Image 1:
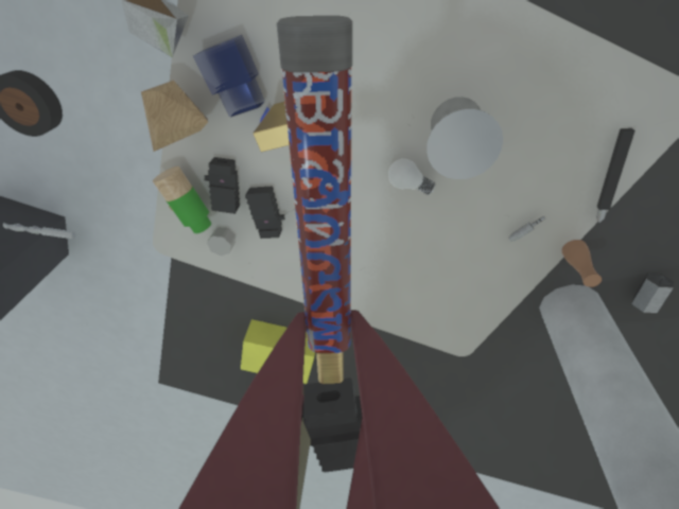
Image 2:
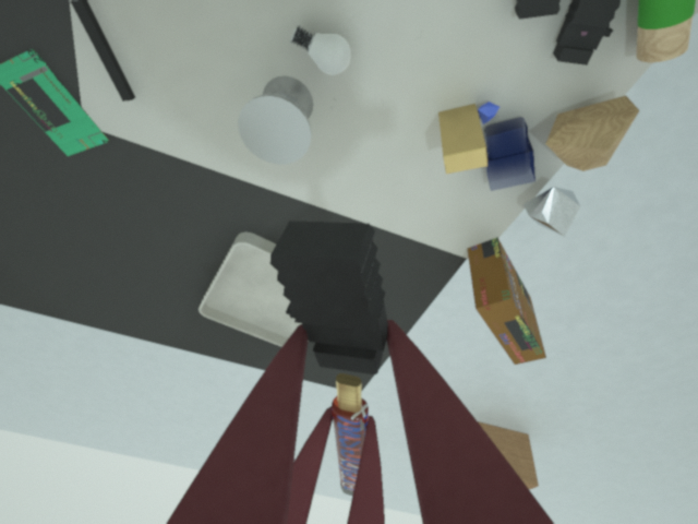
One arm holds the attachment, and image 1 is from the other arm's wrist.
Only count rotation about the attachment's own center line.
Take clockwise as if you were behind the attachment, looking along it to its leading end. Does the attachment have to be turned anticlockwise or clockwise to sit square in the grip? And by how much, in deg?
anticlockwise, 17 degrees

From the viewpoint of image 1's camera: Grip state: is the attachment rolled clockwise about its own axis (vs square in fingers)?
no

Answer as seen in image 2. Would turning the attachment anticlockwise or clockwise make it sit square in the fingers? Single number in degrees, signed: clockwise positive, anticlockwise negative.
-17
